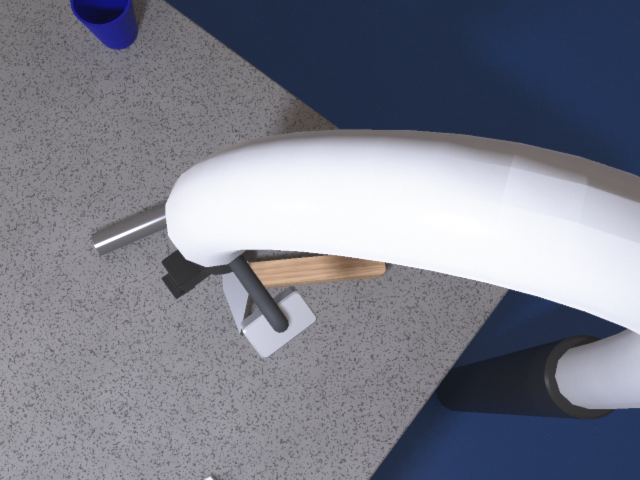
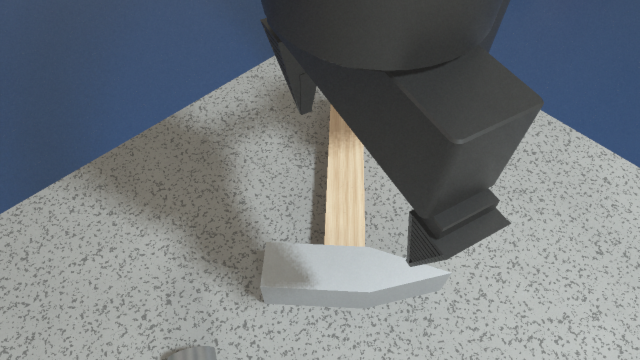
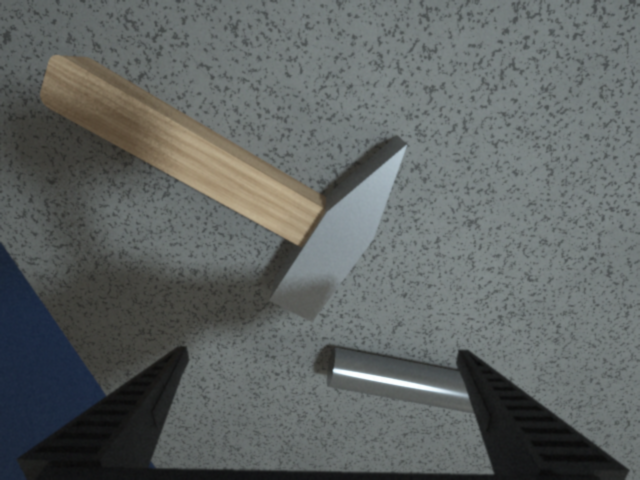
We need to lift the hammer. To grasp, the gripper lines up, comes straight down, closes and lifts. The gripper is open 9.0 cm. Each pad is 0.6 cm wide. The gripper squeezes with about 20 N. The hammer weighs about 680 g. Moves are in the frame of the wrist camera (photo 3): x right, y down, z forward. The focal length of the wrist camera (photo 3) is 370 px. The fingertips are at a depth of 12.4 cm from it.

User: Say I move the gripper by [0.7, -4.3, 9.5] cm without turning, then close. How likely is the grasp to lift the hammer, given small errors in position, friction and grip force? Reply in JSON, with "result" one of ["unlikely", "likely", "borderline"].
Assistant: {"result": "borderline"}

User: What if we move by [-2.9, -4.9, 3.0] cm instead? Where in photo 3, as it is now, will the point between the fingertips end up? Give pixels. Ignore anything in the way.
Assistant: [251, 213]

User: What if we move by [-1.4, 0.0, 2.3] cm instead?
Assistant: [287, 336]

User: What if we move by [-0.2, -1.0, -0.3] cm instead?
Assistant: [315, 326]

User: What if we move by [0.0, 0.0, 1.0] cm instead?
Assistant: [321, 346]

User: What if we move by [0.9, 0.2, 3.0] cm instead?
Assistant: [342, 338]

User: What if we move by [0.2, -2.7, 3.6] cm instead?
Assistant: [326, 265]

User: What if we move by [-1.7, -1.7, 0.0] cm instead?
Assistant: [271, 303]

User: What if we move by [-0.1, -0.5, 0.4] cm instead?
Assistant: [319, 336]
